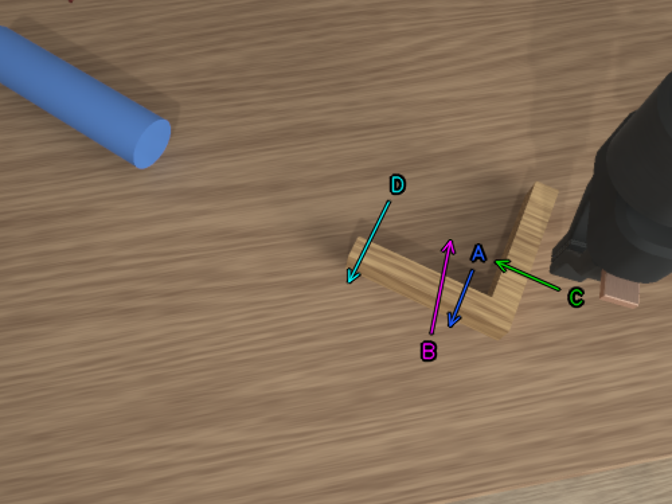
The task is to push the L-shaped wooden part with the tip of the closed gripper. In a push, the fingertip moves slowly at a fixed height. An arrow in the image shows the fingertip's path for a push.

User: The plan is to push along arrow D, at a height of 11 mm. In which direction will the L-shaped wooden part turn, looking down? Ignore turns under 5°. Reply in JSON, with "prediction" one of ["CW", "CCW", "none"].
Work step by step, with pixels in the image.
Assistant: The push goes from (388, 201) to (349, 281).
In the image, it goes mostly down.
The center of mass is at (471, 269).
The push's line passes left of the center of mass.
Pushing down, left of the center of mass, turns it counterclockwise.
Answer: {"prediction": "CCW"}
